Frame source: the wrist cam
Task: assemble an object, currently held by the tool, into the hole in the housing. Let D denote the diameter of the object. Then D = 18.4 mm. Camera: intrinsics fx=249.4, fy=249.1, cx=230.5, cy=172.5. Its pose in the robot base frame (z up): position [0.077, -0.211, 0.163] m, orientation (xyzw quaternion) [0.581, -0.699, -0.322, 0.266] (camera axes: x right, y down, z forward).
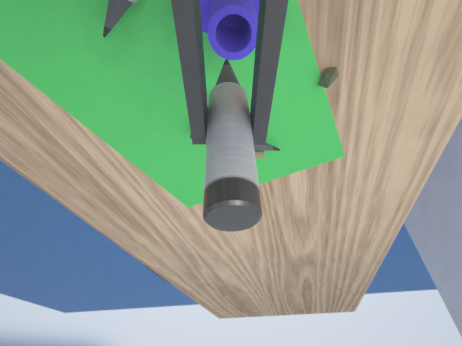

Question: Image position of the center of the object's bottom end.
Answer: (226, 60)

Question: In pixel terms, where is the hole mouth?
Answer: (233, 34)

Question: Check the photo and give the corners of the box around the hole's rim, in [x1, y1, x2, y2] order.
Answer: [215, 14, 251, 52]

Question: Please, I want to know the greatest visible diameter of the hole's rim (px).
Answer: 38

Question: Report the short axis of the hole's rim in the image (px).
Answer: 35

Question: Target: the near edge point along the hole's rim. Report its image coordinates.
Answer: (233, 14)

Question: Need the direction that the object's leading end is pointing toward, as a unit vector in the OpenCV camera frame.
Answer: [-0.03, -0.77, 0.64]

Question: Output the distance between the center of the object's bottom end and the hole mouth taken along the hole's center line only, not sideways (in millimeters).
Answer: 20.6

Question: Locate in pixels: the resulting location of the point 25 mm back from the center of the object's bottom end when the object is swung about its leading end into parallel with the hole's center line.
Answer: (225, 84)

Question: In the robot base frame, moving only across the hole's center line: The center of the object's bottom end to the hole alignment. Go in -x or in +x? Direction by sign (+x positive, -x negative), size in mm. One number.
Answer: 5.2

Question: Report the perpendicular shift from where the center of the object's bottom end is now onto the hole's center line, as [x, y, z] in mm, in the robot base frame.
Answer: [5.2, -5.0, 0.0]

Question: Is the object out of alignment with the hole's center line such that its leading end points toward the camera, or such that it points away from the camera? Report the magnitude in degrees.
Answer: 1° toward

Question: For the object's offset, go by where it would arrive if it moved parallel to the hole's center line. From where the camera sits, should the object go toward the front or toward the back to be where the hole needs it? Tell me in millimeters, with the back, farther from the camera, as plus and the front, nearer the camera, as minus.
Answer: -6.1 mm

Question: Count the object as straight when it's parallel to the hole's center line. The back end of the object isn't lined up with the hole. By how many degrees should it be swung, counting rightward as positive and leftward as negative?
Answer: -2°

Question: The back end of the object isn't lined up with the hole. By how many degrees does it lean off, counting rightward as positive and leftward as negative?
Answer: +2°

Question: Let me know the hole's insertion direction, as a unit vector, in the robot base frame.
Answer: [0.00, 0.00, -1.00]

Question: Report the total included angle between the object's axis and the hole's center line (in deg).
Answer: 2
